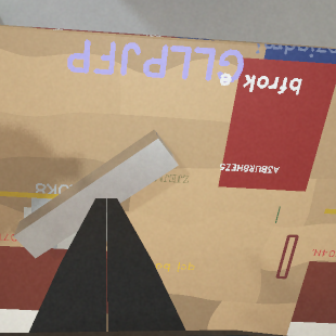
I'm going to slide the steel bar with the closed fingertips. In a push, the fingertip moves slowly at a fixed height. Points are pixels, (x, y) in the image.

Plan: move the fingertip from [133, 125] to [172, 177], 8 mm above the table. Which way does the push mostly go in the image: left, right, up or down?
down

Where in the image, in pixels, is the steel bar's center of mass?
[93, 195]

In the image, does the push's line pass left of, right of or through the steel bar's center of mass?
Right of it

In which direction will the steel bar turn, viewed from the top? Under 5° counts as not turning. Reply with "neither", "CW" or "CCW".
CW
